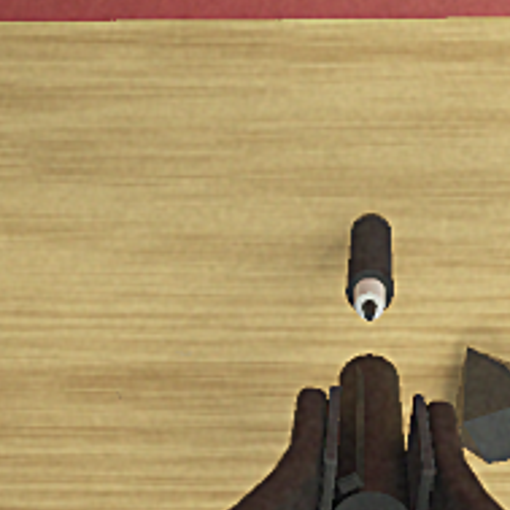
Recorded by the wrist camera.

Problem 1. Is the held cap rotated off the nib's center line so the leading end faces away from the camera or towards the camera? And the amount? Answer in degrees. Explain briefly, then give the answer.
If it were straight, the held cap would be seen about 26° from end-on
It's seen about 25° from end-on
Its back end leans 26 - 25 = 1° towards the camera, so its leading end points away from the camera
Final answer: 1 degree away
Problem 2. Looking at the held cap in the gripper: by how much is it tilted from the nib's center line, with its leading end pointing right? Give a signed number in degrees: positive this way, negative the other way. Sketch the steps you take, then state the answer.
Leading end at (369, 381)
30 mm back along its center line: (369, 461)
If it were straight, that would be at (367, 463)
The difference has a component of 2.4 px right
At about 6.3 px/mm, that's 2.4 / 6.3 = 0.4 mm
Its back end leans asin(0.4 / 30) = 1° that way, so its leading end points left
Final answer: -1
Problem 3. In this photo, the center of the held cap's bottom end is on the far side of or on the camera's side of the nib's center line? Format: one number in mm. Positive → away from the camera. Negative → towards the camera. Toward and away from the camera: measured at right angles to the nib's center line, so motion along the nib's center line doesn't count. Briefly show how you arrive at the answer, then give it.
Leading end at (369, 381), nib at (369, 316)
Gap along the axis ≈ 29.7 mm
Pushed straight on, it lands at (370, 322)
Its miss has a component of 6.3 px away from the camera
Scale that way ≈ 4.21 px/mm
Offset = 6.3 / 4.21 = 1.5 mm
Final answer: 1.5
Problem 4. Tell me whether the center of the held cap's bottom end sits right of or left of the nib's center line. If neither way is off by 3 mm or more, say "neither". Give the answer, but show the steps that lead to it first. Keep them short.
Leading end at (369, 381), nib at (369, 316)
Gap along the axis ≈ 29.7 mm
Pushed straight on, it lands at (370, 322)
Its miss has a component of 0.9 px right
Scale that way ≈ 4.54 px/mm
Offset = 0.9 / 4.54 = 0.2 mm
Final answer: neither
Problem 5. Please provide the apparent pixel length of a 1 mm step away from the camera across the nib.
4.2
